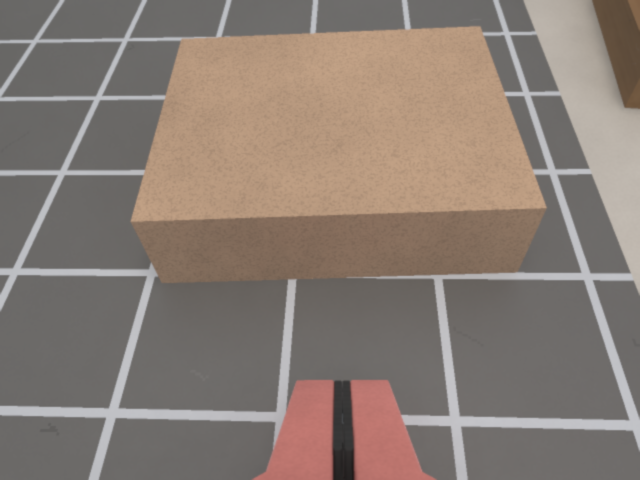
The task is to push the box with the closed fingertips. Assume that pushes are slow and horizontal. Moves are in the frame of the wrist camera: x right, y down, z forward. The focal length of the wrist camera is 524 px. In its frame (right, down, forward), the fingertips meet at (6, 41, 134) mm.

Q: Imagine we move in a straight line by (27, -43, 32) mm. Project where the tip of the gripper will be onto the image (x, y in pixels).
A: (424, 232)

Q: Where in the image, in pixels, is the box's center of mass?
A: (333, 144)

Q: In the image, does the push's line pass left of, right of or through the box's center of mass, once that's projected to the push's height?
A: Right of it

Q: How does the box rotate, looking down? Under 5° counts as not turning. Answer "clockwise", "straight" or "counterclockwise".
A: counterclockwise
